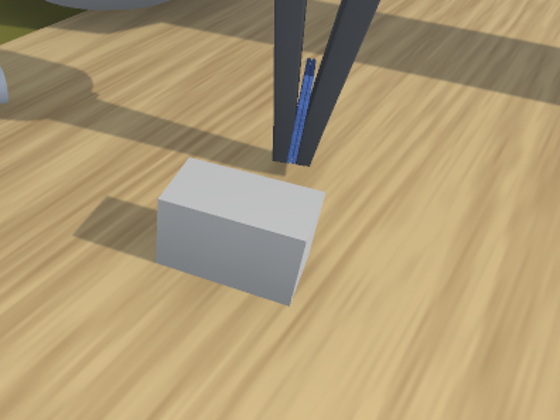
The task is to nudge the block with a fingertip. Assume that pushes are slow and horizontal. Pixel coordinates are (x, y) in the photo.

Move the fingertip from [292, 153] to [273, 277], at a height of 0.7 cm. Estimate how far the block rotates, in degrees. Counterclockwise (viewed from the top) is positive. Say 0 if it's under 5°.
-53
